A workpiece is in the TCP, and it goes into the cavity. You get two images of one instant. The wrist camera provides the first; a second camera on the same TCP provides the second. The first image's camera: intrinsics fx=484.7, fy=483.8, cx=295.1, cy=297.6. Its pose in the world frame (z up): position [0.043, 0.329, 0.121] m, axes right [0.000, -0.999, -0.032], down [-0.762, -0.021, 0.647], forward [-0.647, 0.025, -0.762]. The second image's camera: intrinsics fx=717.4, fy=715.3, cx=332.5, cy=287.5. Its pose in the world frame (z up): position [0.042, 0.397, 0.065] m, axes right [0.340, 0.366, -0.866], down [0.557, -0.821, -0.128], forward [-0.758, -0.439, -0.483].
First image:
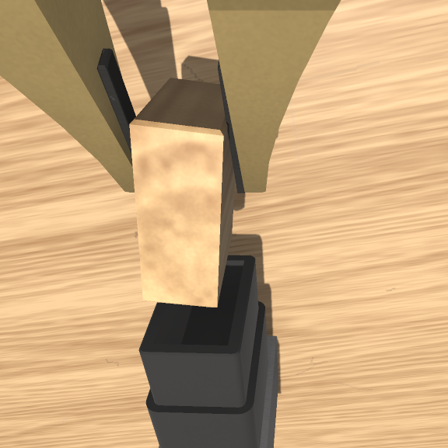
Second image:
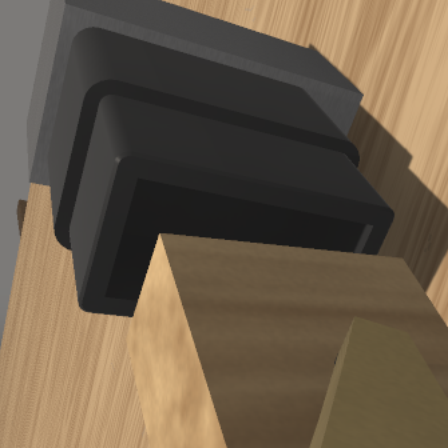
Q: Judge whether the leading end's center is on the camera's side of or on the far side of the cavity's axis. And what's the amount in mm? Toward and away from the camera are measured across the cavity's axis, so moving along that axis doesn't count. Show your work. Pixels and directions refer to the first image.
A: The first image: leading end at (192, 266), cavity at (203, 298)
The second image: leading end at (268, 293), cavity at (245, 259)
Let g be the gap along the axis, d the offset away from the first image's camera, and s the offset to the right in the first image
s ≈ -1.3 mm
In the first image it looks 7.7 mm out along the axis: 0.77 g + 0.64 d = 7.7
In the second image it looks 0.9 mm across the axis (right is positive): 0.92 d - 0.39 s = 0.9
Solving: g = 9.6 mm, d = 0.4 mm
Answer: far side, 0.4 mm

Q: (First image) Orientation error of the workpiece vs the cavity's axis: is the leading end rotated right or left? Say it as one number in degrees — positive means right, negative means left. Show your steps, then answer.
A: Leading end at (192, 266)
30 mm back along its center line: (192, 140)
If it were straight, that would be at (171, 142)
The difference has a component of 21.3 px right
At about 5.18 px/mm, that's 21.3 / 5.18 = 4.1 mm
Its back end leans asin(4.1 / 30) = 8° that way, so its leading end points left
Answer: -8

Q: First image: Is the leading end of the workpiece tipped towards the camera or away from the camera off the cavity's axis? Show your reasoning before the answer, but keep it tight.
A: Leading end at (192, 266)
30 mm back along its center line: (192, 140)
If it were straight, that would be at (171, 142)
The difference has a component of 1.8 px away from the camera
At about 2.01 px/mm, that's 1.8 / 2.01 = 0.9 mm
Its back end leans asin(0.9 / 30) = 2° that way, so its leading end points towards the camera
Answer: towards

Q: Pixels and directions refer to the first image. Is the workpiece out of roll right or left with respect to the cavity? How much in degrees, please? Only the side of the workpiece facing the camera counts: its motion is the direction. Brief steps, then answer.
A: Across its leading end, its midline runs from (162, 263) to (222, 269)
Matched to the cavity, that would run from (162, 262) to (222, 270)
So it's rolled about 2° right
Answer: right, 2°
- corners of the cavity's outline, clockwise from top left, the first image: (183, 259), (244, 260), (227, 345), (153, 343)
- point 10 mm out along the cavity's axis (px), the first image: (198, 265)
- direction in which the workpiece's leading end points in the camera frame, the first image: [-0.13, 0.80, 0.59]
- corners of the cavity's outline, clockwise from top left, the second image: (137, 178), (373, 225), (328, 323), (104, 297)
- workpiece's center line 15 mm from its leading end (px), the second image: (310, 387)
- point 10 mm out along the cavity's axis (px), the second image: (265, 303)
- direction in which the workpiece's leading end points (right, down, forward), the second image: [-0.35, -0.66, 0.66]
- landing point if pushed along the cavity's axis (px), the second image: (248, 251)
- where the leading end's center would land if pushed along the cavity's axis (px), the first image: (197, 297)

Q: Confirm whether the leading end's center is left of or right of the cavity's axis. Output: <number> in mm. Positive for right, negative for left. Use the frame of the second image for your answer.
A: 0.9

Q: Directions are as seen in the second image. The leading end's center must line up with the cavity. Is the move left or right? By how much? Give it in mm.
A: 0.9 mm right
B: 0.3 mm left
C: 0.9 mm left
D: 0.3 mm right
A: C
